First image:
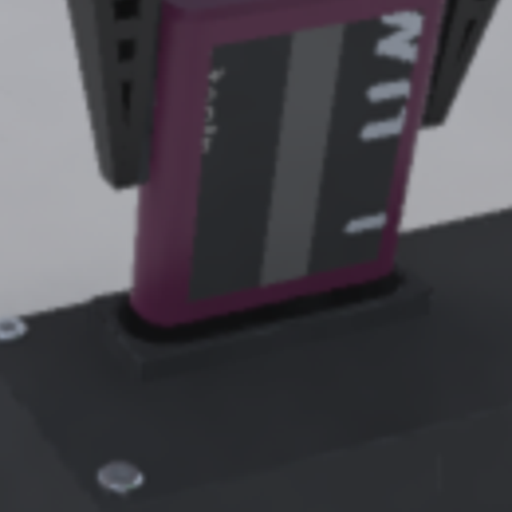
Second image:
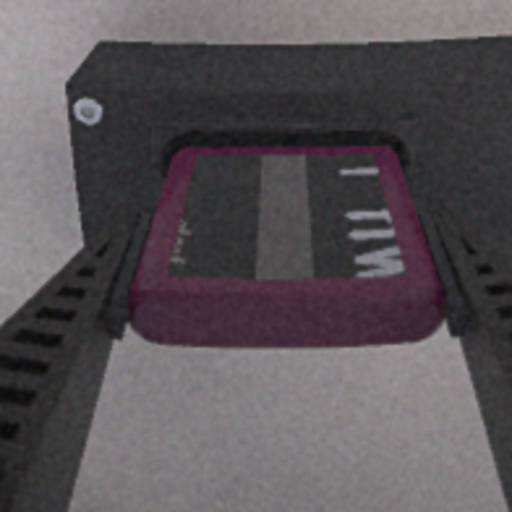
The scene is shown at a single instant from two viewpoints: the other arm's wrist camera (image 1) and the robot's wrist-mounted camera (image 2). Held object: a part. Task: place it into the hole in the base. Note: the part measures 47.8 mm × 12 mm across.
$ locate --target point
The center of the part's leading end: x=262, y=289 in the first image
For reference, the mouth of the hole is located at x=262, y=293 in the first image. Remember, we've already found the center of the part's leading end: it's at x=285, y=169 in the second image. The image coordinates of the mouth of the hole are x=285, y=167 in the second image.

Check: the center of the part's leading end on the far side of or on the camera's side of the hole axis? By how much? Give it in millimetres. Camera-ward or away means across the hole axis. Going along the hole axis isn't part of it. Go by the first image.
0.0 mm
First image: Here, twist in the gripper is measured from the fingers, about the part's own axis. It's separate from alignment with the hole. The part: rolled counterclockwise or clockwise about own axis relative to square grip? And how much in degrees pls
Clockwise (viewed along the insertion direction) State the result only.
0°
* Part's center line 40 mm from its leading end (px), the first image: x=293, y=59
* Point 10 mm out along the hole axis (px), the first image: x=269, y=241
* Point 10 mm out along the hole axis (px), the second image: x=285, y=190
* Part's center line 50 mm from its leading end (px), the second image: x=286, y=318
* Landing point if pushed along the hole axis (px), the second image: x=285, y=167
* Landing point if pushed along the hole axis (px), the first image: x=262, y=293
